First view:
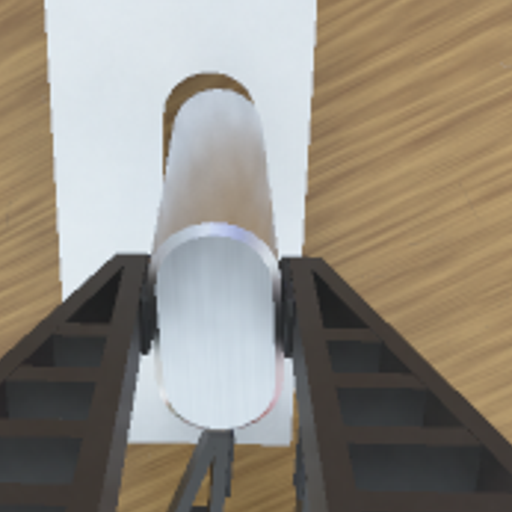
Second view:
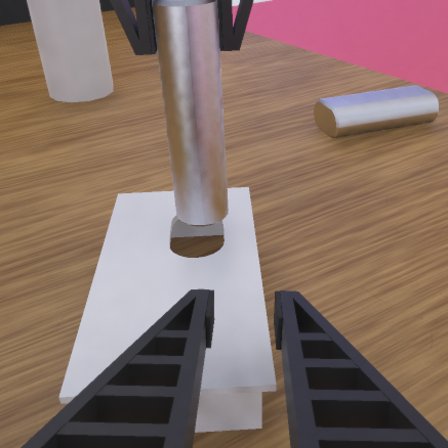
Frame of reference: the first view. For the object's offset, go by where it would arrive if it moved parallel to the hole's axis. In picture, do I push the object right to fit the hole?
No
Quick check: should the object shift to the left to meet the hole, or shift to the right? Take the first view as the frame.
It should shift to the left.
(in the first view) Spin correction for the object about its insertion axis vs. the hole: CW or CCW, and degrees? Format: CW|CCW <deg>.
CW 4
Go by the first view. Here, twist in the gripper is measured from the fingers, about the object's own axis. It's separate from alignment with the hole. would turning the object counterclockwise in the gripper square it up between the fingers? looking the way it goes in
no
